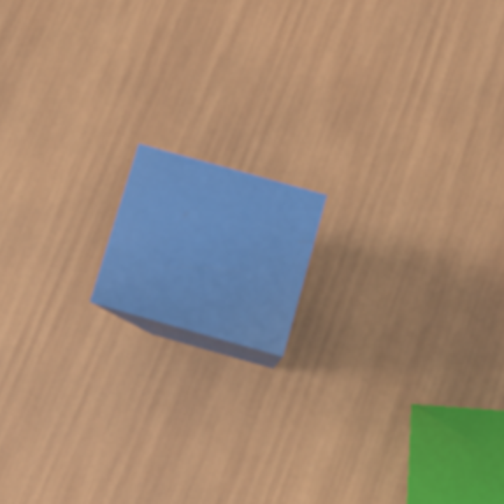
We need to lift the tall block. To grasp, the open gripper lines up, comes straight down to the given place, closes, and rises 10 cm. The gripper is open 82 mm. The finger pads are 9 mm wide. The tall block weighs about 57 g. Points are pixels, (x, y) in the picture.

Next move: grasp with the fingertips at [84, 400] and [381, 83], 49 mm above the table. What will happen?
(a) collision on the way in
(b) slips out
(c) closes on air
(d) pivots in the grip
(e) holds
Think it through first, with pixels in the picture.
Way in: clear.
The fingers overlap it by 34 mm from their tips.
Width at the pads: 34 mm
Once gripped, the pads press on it head-on.
Weight: about 57 g
Center of mass: [220, 280], 2 mm horizontally from the middle of where it's gripped
The pads can hold that.
Answer: e
